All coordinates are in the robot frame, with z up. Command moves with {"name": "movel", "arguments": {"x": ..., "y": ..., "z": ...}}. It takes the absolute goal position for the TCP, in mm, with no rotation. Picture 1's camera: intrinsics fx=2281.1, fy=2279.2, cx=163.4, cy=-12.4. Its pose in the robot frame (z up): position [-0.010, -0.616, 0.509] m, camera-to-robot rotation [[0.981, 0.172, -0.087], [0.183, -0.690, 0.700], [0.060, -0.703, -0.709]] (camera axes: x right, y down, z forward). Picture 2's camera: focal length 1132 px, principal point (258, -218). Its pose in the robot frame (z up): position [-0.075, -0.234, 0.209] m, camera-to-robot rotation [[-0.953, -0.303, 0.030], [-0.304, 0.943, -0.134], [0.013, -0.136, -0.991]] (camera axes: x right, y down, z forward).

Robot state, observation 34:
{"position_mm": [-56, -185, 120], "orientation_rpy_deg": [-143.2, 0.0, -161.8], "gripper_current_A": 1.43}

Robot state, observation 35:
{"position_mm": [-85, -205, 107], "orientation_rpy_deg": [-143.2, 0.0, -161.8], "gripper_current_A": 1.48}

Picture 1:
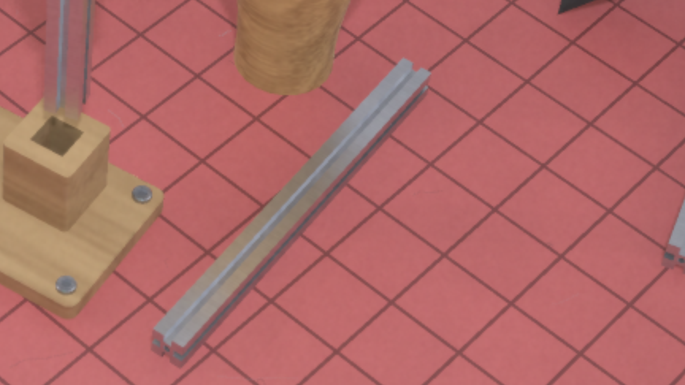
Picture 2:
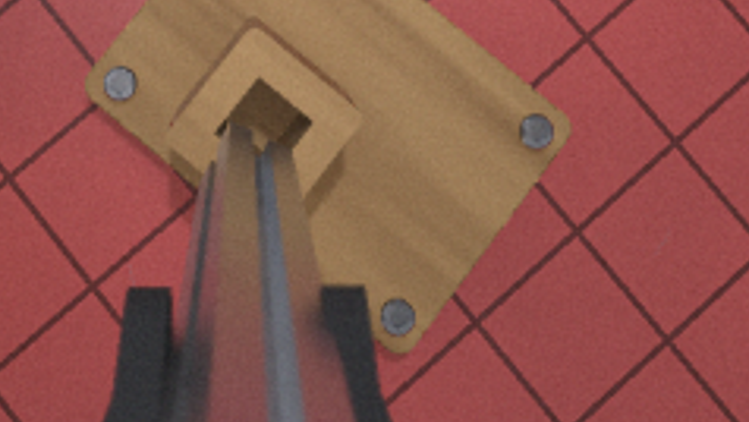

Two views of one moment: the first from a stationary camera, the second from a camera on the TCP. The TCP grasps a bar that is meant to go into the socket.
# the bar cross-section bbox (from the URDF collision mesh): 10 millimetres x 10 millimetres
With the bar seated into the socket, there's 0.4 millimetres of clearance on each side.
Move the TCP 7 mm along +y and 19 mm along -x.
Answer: {"name": "movel", "arguments": {"x": -104, "y": -198, "z": 107}}

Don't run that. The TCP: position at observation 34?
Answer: [-56, -185, 120]

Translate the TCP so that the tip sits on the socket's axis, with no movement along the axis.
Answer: {"name": "movel", "arguments": {"x": -86, "y": -210, "z": 107}}
